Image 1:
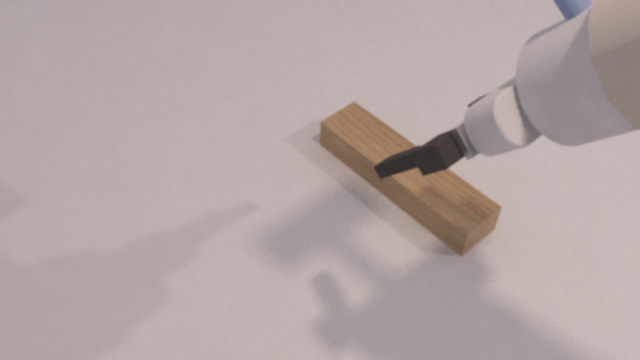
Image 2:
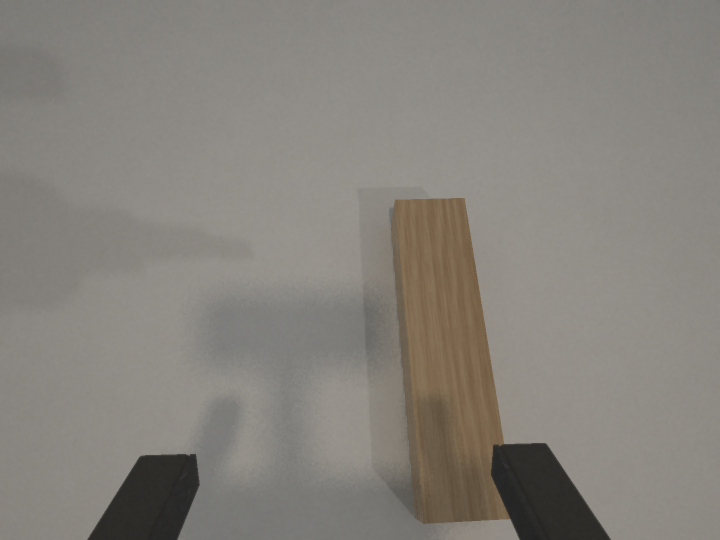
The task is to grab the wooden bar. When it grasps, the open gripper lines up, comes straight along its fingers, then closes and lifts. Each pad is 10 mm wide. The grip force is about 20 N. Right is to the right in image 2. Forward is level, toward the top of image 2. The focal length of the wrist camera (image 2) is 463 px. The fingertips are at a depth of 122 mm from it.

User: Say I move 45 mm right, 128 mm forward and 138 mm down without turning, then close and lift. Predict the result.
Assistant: It's held firmly, and lifts cleanly.
